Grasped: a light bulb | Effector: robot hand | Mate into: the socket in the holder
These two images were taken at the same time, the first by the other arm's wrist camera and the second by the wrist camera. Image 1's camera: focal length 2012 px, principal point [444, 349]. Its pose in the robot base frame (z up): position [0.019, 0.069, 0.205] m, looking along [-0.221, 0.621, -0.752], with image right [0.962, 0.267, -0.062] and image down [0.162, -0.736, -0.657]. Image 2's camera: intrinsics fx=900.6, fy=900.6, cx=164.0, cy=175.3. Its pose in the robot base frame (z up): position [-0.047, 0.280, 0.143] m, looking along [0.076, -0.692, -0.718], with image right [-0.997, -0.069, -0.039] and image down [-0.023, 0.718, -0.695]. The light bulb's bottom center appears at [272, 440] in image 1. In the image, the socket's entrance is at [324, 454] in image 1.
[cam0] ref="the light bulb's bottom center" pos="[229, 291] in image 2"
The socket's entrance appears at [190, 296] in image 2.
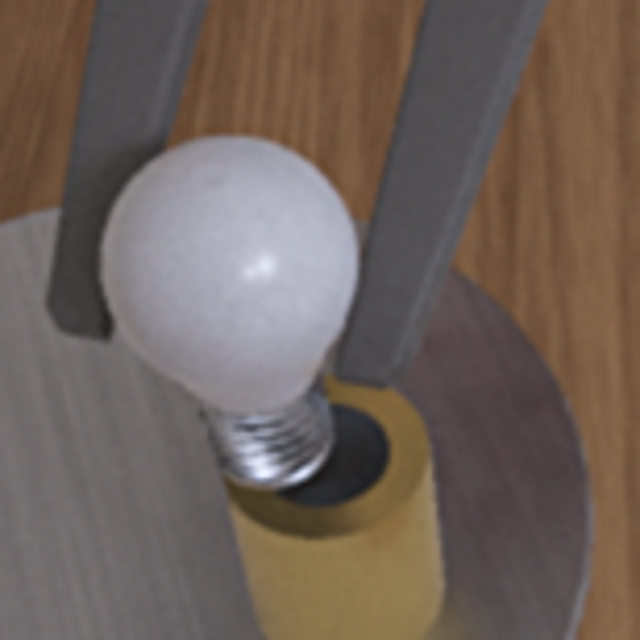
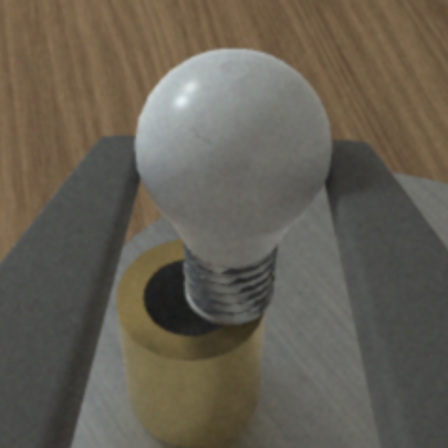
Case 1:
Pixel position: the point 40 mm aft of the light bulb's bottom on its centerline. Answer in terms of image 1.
[214, 194]

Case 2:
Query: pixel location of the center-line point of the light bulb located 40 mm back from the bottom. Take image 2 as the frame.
[234, 85]

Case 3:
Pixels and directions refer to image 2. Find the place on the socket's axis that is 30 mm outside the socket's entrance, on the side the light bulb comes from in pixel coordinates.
[186, 159]

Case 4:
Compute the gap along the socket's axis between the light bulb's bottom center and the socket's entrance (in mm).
1 mm

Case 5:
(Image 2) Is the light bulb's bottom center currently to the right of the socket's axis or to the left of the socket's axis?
right

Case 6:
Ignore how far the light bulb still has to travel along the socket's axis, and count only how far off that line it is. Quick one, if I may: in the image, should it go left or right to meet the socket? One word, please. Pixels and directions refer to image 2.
left

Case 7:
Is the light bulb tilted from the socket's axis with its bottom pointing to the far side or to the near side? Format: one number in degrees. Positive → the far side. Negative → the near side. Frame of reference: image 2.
-2

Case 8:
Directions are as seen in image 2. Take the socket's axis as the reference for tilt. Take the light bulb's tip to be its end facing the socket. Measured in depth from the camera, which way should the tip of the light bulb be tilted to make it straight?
Away from the camera

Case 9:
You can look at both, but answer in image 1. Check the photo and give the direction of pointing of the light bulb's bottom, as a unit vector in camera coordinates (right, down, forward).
[0.07, 0.63, 0.77]

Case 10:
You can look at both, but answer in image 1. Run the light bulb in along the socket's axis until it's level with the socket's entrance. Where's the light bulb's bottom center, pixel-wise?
[273, 447]

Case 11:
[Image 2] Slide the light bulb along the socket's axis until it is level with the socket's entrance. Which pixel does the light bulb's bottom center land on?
[229, 295]

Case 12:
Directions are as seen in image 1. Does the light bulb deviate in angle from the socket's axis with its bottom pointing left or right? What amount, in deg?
right, 1°
